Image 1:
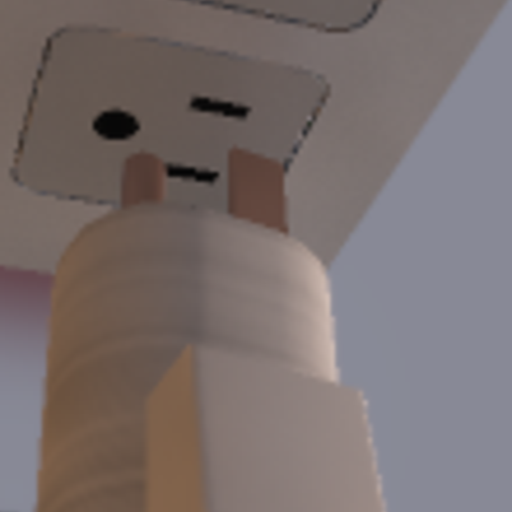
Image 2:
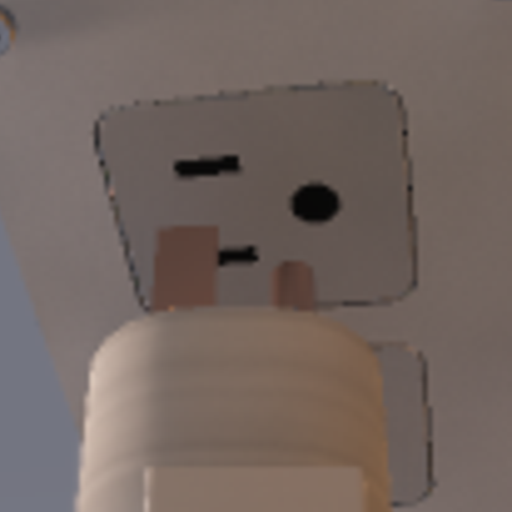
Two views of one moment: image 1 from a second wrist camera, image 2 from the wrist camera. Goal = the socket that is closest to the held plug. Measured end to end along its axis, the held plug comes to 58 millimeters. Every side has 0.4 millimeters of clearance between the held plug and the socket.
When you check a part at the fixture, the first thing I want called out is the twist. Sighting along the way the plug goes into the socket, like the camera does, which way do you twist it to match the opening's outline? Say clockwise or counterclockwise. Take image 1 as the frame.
counterclockwise

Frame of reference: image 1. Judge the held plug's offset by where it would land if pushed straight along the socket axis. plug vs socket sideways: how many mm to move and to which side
3.2 mm, left

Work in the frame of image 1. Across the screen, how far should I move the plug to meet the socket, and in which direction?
3.2 mm to the left

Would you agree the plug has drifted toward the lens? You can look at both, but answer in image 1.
Yes

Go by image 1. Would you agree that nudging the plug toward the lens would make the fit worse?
Yes

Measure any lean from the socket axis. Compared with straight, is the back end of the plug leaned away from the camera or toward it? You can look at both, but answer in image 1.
Toward the camera
